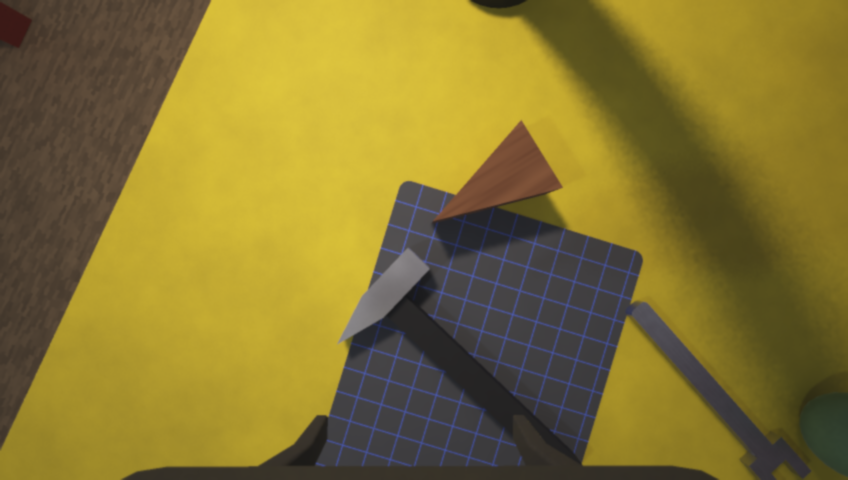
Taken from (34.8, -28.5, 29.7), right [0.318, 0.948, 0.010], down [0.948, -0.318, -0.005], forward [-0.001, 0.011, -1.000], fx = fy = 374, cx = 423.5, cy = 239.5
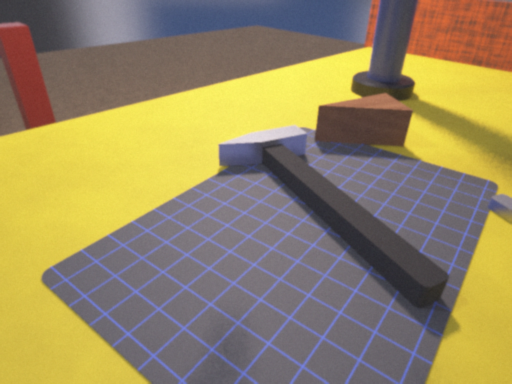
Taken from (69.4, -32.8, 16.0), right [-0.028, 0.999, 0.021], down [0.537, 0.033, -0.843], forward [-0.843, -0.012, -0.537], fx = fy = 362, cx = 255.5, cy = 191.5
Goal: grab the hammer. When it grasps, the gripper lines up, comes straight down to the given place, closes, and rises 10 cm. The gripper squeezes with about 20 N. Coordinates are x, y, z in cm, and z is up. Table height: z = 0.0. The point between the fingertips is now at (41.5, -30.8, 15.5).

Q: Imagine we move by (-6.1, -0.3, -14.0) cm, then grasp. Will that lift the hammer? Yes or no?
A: No
